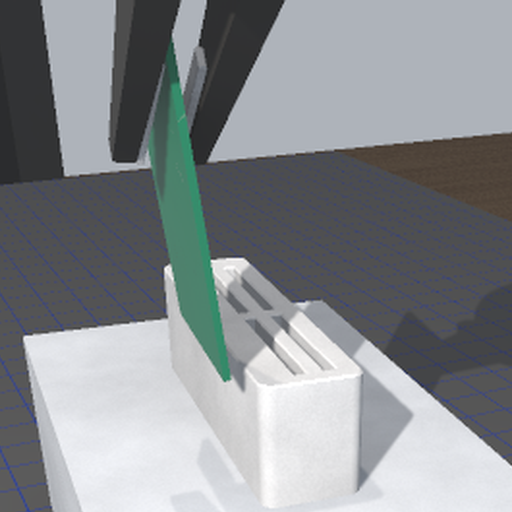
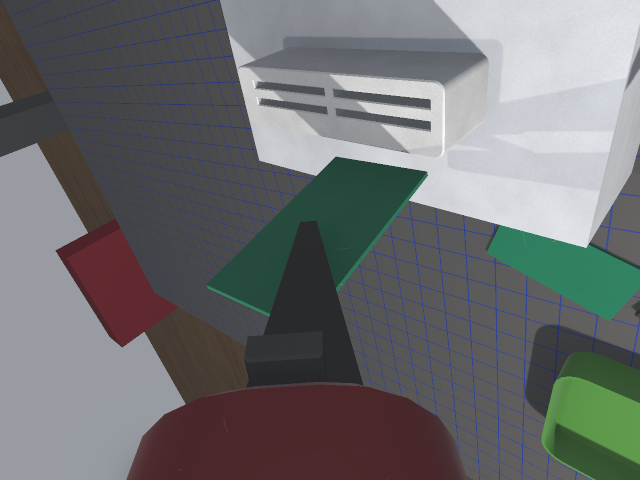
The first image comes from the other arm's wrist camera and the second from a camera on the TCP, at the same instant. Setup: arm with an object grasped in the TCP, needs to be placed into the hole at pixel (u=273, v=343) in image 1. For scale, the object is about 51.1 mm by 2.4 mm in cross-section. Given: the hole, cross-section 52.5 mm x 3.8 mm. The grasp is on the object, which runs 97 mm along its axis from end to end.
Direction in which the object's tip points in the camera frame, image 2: [0.56, -0.64, 0.53]

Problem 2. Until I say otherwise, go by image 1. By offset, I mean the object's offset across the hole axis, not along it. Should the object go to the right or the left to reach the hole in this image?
The right

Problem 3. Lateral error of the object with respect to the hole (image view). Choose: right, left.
Left
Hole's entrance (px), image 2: (378, 118)
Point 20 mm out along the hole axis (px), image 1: (272, 281)
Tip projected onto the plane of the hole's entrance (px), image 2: (381, 163)
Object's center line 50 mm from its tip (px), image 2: (321, 229)
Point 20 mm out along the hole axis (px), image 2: (352, 135)

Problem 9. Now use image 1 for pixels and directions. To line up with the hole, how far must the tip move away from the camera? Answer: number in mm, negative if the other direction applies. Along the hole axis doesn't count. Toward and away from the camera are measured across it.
+6

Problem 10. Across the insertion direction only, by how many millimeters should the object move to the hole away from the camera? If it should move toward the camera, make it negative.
+6 mm
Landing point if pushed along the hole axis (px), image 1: (205, 352)
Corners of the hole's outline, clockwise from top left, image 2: (334, 108), (429, 121), (429, 130), (335, 116)

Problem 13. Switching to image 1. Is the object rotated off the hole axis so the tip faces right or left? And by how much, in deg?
Right, 6°

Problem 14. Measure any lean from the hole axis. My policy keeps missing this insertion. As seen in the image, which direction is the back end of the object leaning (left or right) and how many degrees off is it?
Left, 6 degrees

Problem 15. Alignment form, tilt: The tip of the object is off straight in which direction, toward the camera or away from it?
The tip is off straight by 6° away from the camera.

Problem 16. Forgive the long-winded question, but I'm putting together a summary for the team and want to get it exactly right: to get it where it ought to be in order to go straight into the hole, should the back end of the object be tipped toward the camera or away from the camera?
Away
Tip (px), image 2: (379, 165)

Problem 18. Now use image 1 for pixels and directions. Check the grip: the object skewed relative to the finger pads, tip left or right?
Right
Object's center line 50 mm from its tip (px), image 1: (174, 184)
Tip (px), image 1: (204, 345)

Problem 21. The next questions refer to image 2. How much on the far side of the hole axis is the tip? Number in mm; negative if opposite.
+13
